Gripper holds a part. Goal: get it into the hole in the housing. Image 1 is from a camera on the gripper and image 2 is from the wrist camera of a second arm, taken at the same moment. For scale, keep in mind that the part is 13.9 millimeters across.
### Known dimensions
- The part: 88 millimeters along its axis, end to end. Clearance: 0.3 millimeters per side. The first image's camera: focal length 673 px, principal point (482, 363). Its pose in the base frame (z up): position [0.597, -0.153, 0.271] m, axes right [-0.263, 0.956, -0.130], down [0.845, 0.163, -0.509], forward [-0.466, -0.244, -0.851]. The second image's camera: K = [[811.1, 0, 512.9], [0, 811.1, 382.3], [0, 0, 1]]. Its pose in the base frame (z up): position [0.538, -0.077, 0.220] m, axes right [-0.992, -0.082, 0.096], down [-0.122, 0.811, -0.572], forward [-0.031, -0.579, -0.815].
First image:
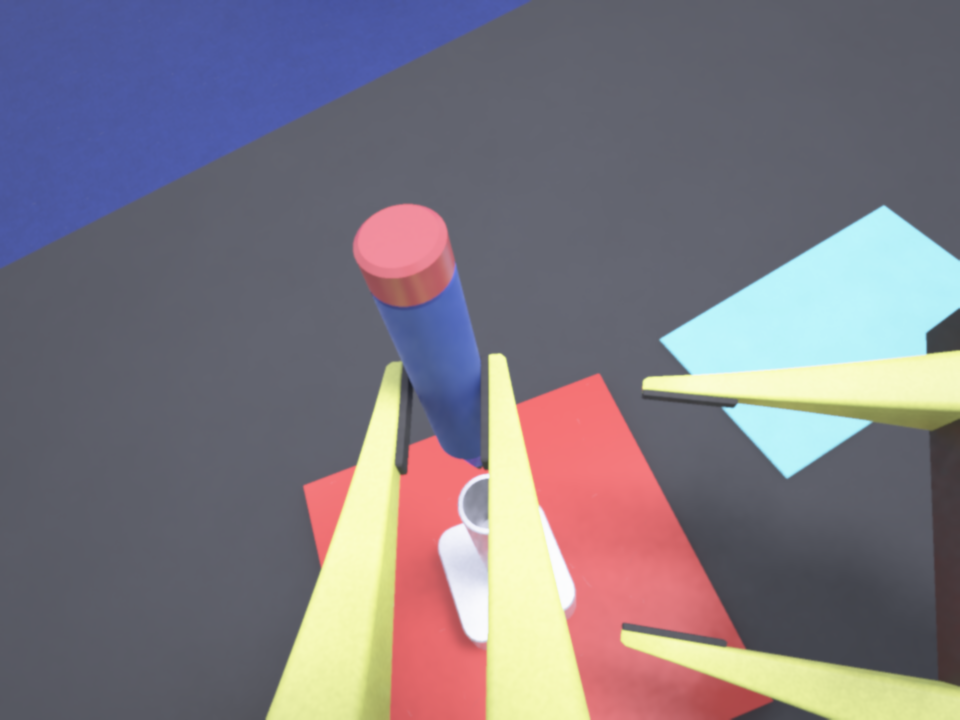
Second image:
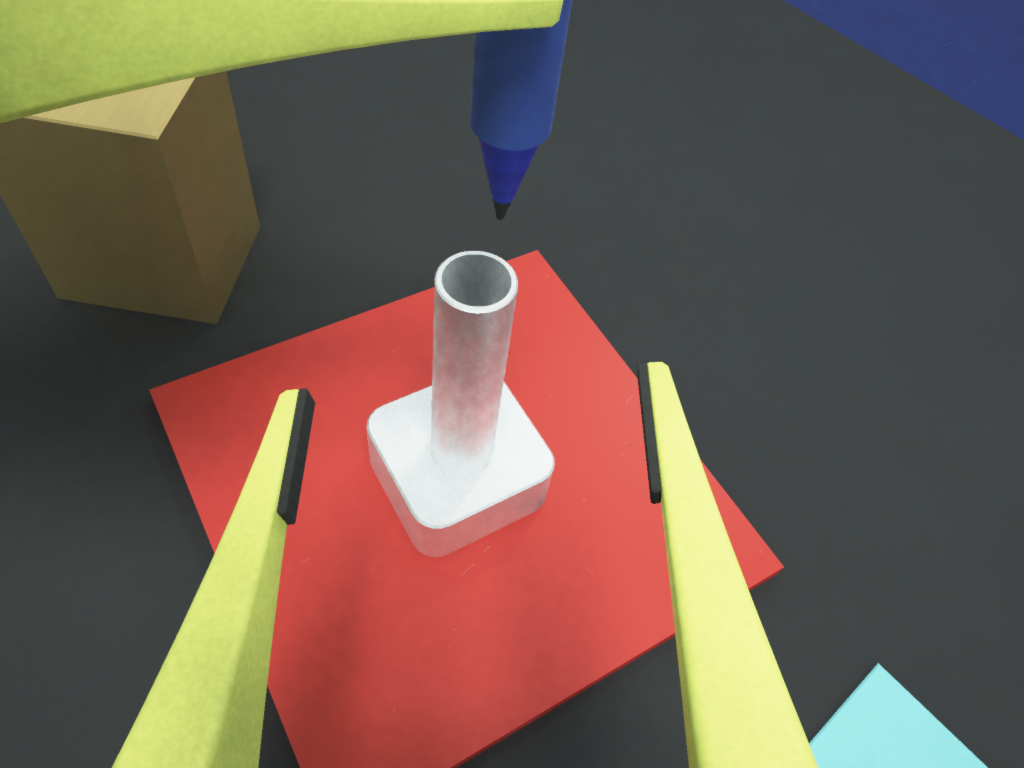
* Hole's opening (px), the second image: (476, 279)
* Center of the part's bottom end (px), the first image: (479, 467)
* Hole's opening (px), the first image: (488, 502)
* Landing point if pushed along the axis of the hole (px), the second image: (493, 277)
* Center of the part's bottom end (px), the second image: (500, 217)
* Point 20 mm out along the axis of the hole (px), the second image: (483, 207)
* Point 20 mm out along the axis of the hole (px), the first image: (478, 475)
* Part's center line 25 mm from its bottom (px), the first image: (464, 424)
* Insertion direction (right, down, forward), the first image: [0.13, 0.51, 0.85]

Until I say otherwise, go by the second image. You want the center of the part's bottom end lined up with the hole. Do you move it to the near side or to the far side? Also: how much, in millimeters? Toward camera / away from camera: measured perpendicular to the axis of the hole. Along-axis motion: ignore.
1.0 mm to the near side

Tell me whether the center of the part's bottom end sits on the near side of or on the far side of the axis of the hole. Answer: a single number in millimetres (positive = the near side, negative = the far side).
-1.0
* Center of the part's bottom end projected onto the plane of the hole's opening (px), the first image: (487, 490)
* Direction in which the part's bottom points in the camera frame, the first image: [0.13, 0.51, 0.85]
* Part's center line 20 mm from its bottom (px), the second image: (510, 130)
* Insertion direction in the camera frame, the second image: [-0.10, 0.57, 0.81]

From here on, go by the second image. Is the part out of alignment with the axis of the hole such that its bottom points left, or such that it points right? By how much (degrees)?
0°
